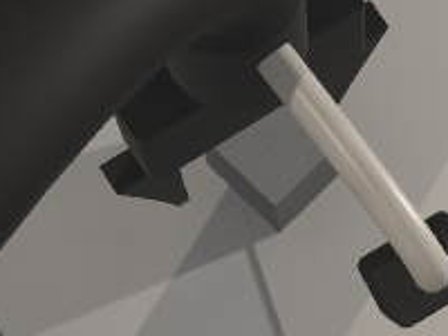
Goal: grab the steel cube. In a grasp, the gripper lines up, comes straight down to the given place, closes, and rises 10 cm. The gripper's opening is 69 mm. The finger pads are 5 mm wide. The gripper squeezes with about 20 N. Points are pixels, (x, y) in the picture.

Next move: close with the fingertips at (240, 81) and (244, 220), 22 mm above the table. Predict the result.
It slips out as the fingers close.
